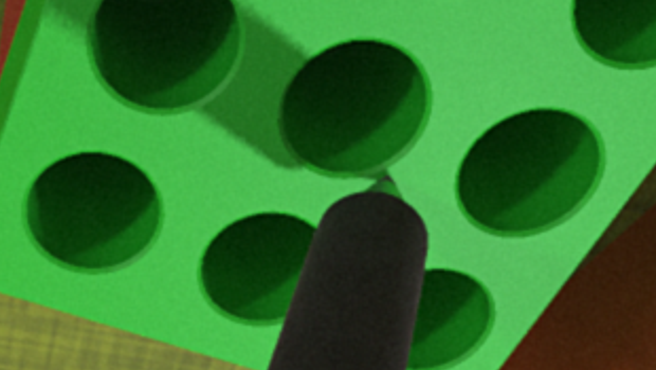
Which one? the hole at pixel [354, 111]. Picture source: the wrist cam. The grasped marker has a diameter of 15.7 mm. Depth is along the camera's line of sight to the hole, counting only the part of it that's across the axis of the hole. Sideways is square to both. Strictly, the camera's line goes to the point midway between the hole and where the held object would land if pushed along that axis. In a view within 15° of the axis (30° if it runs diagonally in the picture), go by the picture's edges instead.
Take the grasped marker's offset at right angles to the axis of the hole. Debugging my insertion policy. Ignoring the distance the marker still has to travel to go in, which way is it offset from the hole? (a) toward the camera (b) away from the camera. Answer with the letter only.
b
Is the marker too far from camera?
Yes
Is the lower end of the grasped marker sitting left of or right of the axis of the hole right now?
right
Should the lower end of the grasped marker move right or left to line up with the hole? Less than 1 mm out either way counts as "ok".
ok
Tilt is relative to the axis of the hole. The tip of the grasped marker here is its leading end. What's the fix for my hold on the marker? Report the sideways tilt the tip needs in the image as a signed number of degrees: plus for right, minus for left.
-15°
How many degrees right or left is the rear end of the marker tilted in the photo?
15° left.
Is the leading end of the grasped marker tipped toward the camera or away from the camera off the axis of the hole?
away
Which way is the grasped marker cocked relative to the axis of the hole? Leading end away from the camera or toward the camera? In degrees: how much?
away, 10 degrees
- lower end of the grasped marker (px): (387, 180)
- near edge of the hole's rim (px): (330, 49)
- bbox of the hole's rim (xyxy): [282, 41, 427, 174]
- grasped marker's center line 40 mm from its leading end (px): (350, 320)
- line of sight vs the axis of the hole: 28 degrees
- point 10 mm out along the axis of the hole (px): (366, 142)
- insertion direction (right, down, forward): [0.01, -0.62, 0.78]
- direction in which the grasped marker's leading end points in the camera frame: [0.31, -0.57, 0.76]
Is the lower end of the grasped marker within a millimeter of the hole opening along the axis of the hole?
yes
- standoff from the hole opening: 0.4 mm
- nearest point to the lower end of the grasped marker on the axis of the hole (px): (355, 112)
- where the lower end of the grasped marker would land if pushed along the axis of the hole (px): (387, 179)
